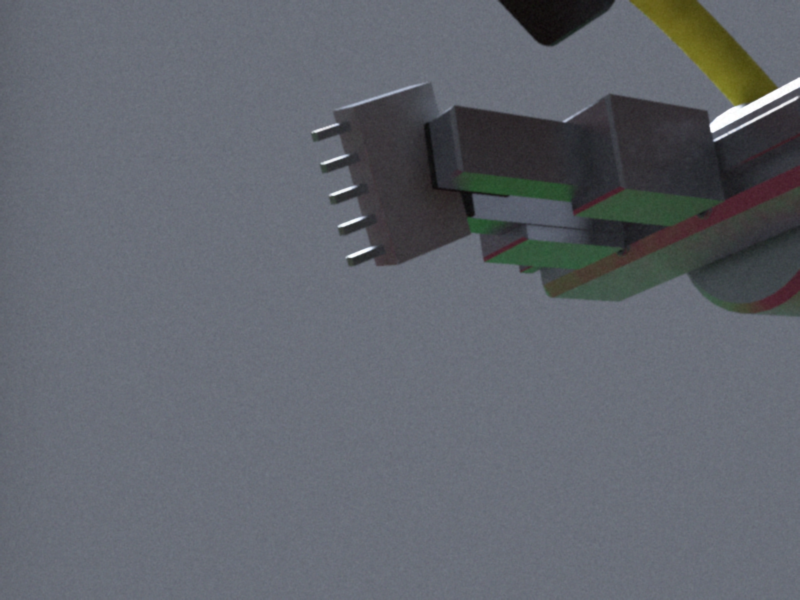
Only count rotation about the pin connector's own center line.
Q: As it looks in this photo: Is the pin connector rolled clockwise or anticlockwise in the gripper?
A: Clockwise

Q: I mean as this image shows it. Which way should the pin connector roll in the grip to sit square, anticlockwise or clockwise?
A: Anticlockwise

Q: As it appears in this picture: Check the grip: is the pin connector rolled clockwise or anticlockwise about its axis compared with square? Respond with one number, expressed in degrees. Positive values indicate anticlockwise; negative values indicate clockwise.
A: -16
